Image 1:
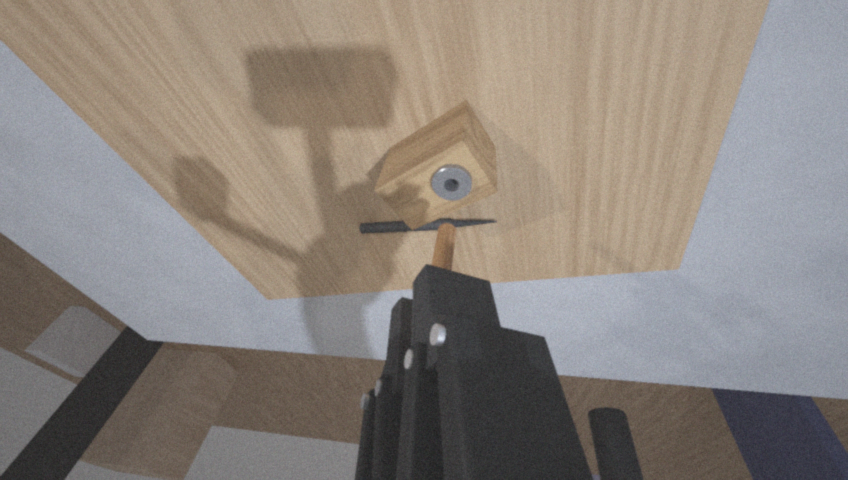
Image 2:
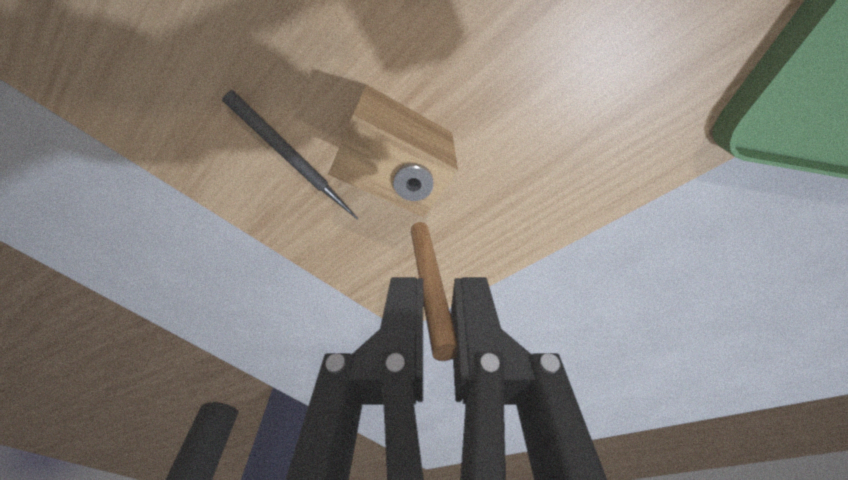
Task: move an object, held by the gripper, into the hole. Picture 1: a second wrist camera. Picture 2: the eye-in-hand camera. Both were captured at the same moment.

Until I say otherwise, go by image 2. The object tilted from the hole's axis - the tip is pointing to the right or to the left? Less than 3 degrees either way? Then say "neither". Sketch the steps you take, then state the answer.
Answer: Tip at [419, 229]
50 mm back along its center line: [438, 318]
If it were straight, that would be at [417, 327]
The difference has a component of 20.1 px to the right
At about 3.14 px/mm, that's 20.1 / 3.14 = 6.4 mm
Its back end leans asin(6.4 / 50) = 7° that way, so its tip points to the left
=> Left
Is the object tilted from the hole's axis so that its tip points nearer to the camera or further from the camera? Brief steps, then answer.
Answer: If it were straight, the object would be seen about 39° from end-on
It's seen about 35° from end-on
Its back end leans 39 - 35 = 4° nearer to the camera, so its tip points further from the camera
=> Further
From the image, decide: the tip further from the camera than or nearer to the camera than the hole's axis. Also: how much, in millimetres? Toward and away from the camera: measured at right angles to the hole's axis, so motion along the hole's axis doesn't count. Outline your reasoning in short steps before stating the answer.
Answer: Image 2: tip at [419, 229], hole at [413, 184]
Image 1: tip at [447, 230], hole at [451, 185]
Let g be the gap along the axis, d the offset away from image 2's camera, and s the offset to the right in image 2
s ≈ 3.5 mm
In image 2 it looks 19.0 mm out along the axis: 0.52 g + 0.85 d - 0.02 s = 19.0
In image 1 it looks 0.6 mm across the axis (right is positive): 0.91 d + 0.42 s = 0.6
Solving: g = 38.2 mm, d = -1.0 mm
=> Nearer, 1.0 mm
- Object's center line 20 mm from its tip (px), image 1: [442, 260]
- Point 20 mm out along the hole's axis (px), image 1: [448, 210]
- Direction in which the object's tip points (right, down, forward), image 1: [0.14, -0.59, 0.79]
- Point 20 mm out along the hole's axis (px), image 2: [412, 207]
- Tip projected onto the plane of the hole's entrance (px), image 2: [420, 183]
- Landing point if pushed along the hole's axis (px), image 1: [453, 179]
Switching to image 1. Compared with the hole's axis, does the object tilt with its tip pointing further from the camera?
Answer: Yes
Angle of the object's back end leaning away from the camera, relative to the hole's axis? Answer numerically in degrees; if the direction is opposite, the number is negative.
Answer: -9
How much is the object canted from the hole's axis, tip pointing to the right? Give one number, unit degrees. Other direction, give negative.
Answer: 1
